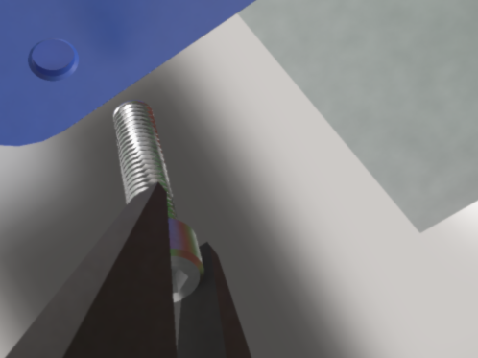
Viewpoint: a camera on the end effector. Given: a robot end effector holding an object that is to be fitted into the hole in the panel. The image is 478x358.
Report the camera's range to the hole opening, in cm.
17.5 cm
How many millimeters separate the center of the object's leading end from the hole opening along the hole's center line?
14 mm
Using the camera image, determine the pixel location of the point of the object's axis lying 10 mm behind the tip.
[139, 148]
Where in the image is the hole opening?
[53, 60]
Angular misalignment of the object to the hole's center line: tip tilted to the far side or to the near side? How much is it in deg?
1 deg to the near side
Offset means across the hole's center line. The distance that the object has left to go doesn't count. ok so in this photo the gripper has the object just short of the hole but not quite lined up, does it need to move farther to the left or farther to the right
farther to the left
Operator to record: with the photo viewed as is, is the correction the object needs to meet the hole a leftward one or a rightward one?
Leftward
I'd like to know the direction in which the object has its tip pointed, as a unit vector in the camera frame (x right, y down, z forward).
[-0.14, -0.59, 0.80]
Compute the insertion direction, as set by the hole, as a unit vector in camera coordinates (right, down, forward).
[-0.13, -0.57, 0.81]
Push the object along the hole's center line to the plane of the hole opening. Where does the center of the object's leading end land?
[125, 75]
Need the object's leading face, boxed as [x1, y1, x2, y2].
[113, 99, 152, 131]
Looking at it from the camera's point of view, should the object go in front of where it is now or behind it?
front
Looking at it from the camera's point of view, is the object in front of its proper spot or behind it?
behind
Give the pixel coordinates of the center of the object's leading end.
[133, 115]
